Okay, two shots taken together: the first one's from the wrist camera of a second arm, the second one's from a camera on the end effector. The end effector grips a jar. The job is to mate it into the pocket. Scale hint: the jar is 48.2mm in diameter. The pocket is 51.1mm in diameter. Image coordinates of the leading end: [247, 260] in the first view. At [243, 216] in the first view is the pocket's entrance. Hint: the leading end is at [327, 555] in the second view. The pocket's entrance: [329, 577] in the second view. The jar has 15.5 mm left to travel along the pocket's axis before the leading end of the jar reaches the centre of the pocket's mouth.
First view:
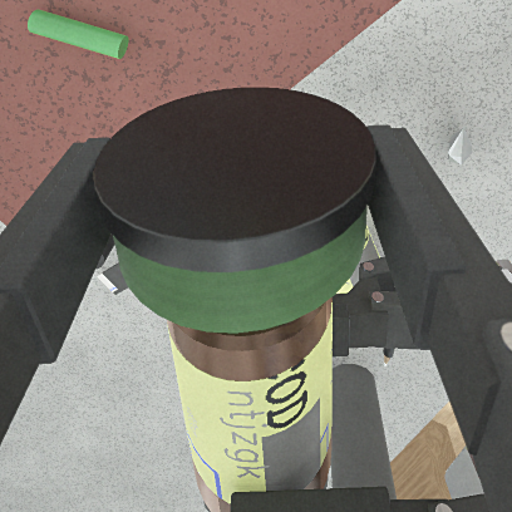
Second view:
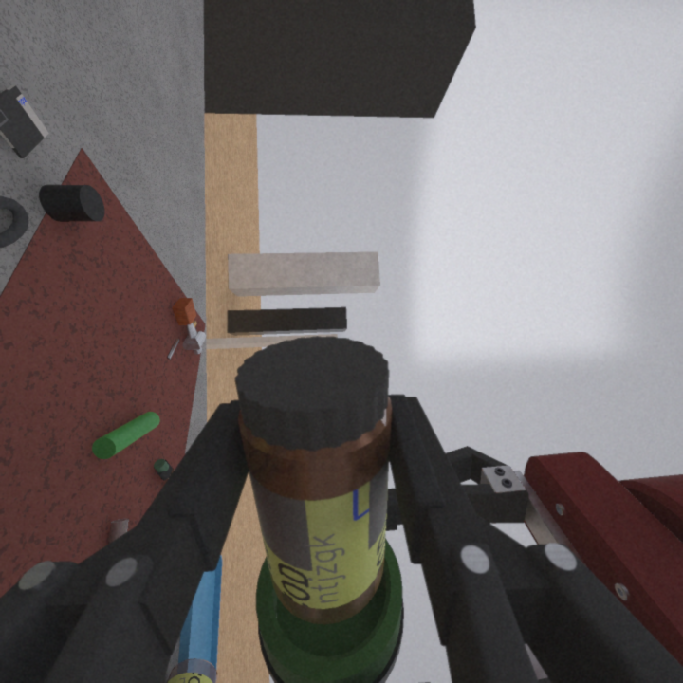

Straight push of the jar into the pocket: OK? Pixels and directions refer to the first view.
Yes. It's lined up and straight, so push it straight in.
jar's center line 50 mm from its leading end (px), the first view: [257, 379]
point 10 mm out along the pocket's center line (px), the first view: [245, 245]
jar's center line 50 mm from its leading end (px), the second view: [321, 470]
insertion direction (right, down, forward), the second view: [0.03, 0.92, 0.40]
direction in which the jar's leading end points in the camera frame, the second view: [0.03, 0.91, 0.41]
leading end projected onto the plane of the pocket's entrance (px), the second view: [329, 577]
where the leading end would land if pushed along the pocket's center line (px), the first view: [243, 216]
